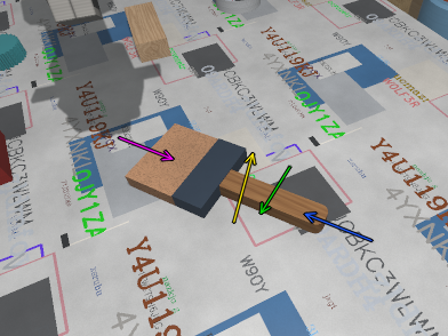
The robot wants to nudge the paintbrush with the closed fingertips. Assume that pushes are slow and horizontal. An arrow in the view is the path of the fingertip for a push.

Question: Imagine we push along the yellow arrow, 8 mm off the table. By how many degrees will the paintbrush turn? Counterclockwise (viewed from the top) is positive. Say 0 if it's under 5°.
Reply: 48
